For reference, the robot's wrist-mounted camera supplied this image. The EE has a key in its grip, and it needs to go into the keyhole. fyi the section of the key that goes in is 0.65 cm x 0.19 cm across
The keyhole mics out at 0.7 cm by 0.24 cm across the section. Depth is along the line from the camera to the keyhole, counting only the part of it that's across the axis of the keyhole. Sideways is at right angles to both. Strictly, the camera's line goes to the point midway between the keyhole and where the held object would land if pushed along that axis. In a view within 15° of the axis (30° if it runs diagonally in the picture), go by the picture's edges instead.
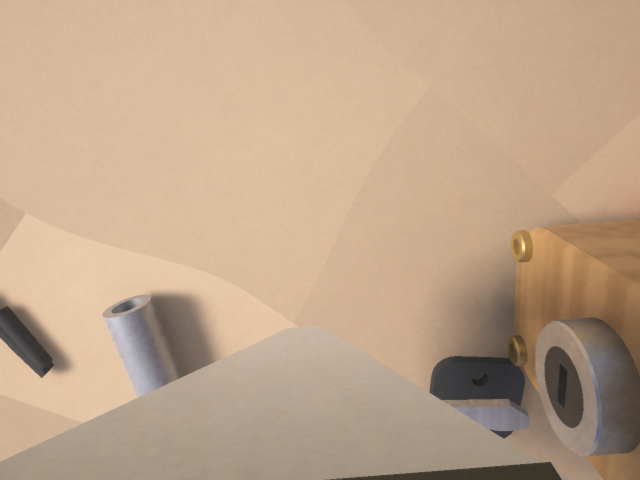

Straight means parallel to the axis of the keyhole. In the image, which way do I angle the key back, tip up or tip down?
Tip up

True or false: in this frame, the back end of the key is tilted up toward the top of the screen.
True

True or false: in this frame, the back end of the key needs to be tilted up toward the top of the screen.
False

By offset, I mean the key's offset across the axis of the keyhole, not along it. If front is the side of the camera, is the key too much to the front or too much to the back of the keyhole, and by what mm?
Too much to the back, 4.2 mm.

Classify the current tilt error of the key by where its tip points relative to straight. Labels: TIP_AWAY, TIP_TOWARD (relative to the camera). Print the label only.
TIP_TOWARD

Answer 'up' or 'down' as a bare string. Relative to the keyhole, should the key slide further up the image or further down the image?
up
